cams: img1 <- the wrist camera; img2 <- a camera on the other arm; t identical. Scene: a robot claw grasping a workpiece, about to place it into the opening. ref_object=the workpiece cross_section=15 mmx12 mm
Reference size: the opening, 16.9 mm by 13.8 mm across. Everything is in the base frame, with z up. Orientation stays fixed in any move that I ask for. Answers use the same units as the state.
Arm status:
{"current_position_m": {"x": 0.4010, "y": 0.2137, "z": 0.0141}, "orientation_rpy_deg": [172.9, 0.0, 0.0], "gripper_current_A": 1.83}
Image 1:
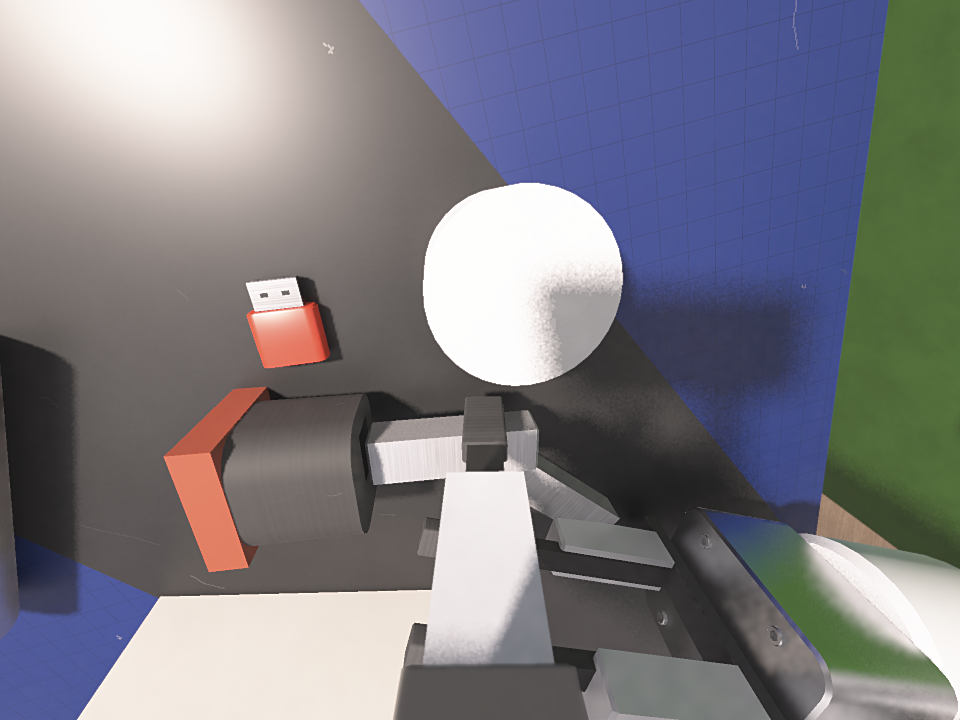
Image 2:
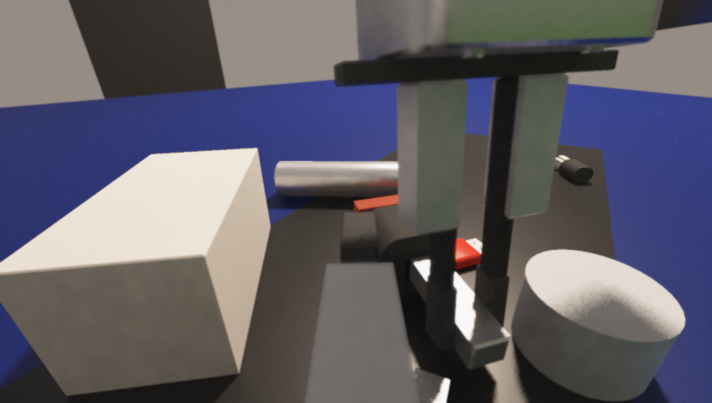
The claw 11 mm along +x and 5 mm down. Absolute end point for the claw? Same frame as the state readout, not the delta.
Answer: {"x": 0.4120, "y": 0.2137, "z": 0.0091}
